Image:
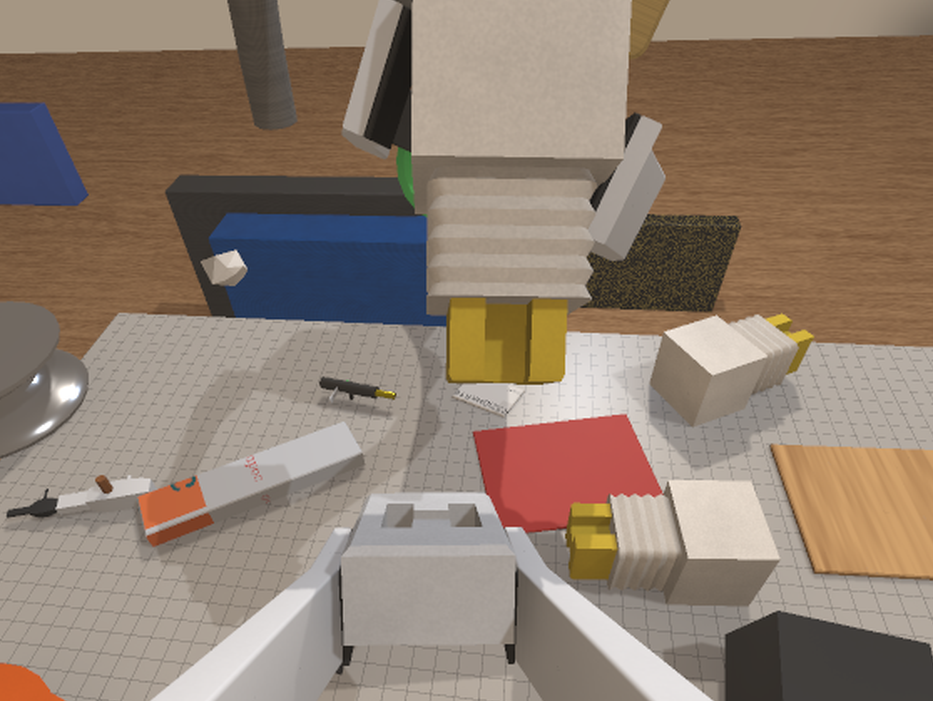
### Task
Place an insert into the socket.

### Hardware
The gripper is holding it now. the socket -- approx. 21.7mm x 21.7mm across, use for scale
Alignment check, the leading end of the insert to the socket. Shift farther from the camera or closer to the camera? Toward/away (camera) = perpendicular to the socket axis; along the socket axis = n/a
Farther
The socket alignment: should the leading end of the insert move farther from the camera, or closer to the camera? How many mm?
10 mm farther
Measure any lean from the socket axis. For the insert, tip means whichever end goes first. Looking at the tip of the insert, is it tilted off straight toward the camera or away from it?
Toward
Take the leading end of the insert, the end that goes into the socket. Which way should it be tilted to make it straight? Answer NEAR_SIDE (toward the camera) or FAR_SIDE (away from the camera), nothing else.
FAR_SIDE
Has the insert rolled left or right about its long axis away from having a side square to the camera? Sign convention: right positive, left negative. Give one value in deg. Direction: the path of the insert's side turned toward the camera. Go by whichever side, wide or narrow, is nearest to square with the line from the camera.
6.7
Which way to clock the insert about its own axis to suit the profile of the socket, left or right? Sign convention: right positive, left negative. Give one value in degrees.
0.0
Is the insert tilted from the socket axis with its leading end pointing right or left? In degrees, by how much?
0.9° left
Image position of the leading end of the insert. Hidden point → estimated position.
[500, 382]
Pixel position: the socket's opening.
[431, 514]
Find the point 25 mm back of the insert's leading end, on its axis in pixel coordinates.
[503, 254]
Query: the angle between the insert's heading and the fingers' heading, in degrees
73.3
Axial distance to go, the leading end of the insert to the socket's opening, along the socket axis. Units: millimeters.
30 mm
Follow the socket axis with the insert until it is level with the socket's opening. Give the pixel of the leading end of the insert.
[497, 527]
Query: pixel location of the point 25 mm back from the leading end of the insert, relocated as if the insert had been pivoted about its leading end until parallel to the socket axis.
[502, 252]
